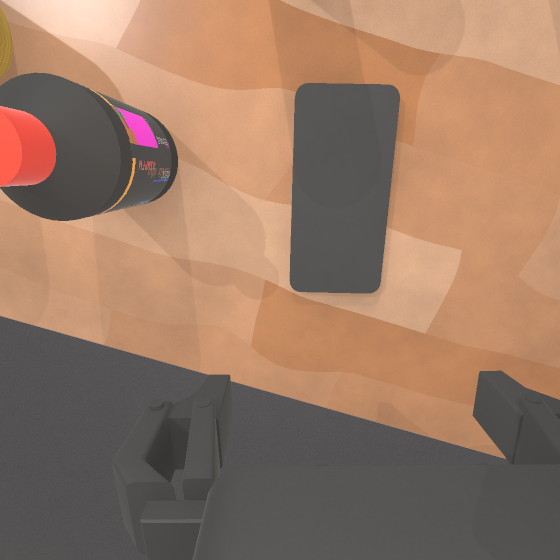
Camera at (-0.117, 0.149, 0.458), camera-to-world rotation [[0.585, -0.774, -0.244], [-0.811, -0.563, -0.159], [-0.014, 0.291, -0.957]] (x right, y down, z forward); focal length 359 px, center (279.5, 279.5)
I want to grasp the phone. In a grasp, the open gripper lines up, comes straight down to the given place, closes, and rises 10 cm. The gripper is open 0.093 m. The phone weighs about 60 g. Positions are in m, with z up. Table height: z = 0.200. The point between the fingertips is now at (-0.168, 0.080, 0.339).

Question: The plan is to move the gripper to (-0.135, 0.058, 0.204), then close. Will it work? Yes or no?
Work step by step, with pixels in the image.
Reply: Open fingertips: (307, 269) and (435, 266)
Their height above the table: 0.004 m
Way in: a finger hits the phone at (307, 258).
Answer: No

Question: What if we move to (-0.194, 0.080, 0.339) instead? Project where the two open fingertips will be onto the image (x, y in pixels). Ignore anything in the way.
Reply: (196, 441) and (428, 439)

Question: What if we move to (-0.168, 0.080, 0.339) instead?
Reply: (231, 397) and (475, 394)

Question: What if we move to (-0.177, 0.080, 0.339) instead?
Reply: (219, 413) and (459, 410)

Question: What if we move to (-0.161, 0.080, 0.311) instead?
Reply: (249, 347) and (455, 344)

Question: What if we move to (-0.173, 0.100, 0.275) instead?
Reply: (212, 314) and (382, 311)

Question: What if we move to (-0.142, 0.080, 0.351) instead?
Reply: (269, 364) and (549, 360)

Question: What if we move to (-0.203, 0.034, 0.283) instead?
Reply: (278, 420) and (439, 418)

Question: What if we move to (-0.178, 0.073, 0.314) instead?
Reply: (239, 387) and (442, 384)
